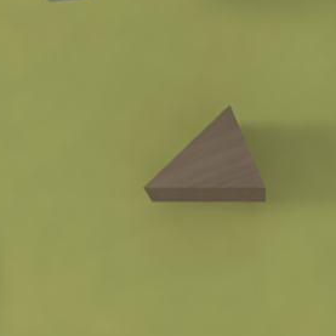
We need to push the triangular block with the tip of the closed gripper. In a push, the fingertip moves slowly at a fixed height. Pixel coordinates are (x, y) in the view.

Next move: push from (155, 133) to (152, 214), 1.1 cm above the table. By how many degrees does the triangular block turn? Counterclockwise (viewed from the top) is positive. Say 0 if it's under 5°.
15
